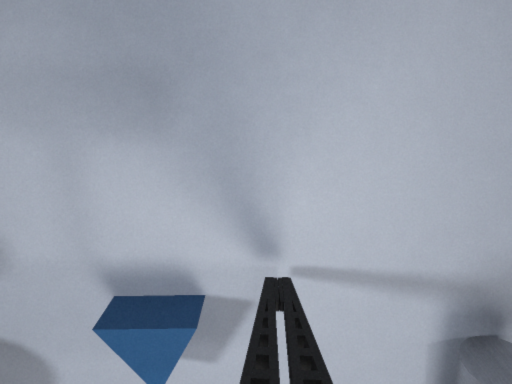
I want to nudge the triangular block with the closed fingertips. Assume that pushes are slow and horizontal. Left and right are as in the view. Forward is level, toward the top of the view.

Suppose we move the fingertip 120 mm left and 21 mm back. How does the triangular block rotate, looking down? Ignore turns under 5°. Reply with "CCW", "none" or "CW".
none
